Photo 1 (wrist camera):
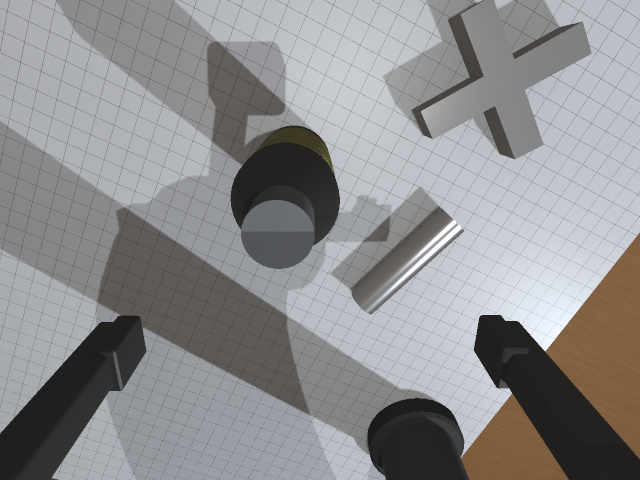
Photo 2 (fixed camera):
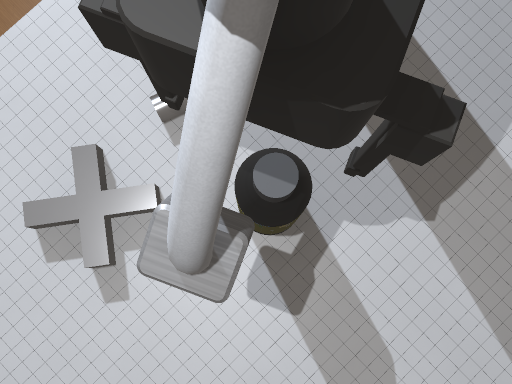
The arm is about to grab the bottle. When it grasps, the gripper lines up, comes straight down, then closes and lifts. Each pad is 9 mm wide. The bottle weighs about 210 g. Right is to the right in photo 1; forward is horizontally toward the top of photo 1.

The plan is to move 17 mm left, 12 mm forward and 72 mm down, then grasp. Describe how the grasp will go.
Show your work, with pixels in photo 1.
Open fingertips: (164, 217) and (378, 217)
Their height above the table: 133 mm
Way in: clear.
The fingers overlap it by 25 mm from their tips.
Width at the pads: 28 mm
Once gripped, the pads press on it head-on.
Weight: about 210 g
Center of mass: (290, 182), 1 mm horizontally from the middle of where it's gripped
The pads can hold that.
Answer: It's held firmly, and lifts cleanly.

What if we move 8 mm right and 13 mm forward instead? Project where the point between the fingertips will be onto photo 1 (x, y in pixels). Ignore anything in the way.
(339, 293)

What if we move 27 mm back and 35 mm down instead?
(312, 341)
